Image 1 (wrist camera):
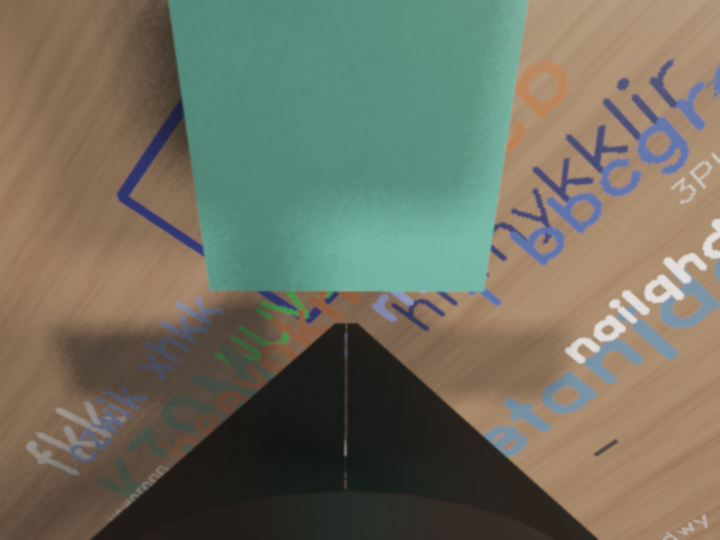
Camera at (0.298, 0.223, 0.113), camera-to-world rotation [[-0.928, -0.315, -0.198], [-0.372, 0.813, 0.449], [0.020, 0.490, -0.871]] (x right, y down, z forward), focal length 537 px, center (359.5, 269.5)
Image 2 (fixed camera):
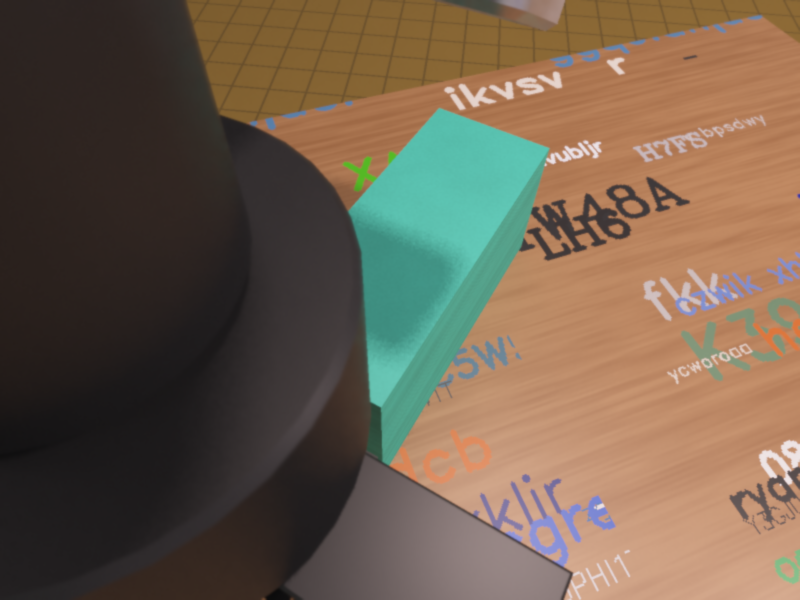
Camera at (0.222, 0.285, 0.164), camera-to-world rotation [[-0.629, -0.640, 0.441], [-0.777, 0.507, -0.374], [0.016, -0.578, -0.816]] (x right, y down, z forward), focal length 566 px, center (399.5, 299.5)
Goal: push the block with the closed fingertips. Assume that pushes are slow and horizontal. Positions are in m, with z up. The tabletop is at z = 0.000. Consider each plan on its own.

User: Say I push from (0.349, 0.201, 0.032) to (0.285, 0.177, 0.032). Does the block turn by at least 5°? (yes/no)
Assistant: yes

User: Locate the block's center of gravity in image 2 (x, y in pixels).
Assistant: (413, 279)

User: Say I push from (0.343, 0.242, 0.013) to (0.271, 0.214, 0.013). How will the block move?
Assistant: It slides, and turns counterclockwise by about 30° (seen from above).

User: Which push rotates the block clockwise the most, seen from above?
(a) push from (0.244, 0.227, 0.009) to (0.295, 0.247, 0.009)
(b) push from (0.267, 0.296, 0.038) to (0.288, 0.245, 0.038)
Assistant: (a)
